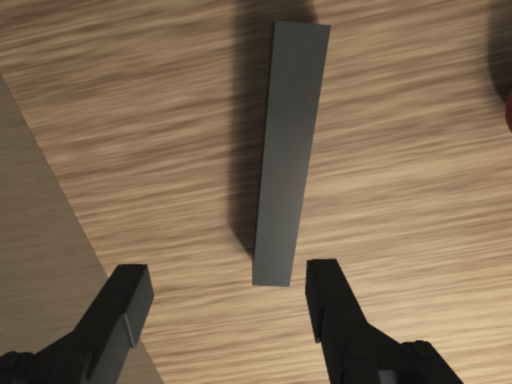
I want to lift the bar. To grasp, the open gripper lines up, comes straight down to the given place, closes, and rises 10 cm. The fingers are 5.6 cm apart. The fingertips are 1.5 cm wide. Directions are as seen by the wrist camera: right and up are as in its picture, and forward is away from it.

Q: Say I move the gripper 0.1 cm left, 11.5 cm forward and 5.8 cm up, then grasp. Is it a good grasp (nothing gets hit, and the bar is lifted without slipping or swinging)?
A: No

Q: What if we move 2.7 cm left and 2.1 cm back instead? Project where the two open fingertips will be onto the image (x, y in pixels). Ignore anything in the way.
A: [37, 301] and [227, 296]

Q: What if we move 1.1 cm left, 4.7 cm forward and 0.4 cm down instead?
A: [161, 262] and [270, 259]

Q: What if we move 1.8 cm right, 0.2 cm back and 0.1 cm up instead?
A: [198, 279] and [355, 274]

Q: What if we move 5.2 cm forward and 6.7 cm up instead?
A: [183, 124] and [290, 122]
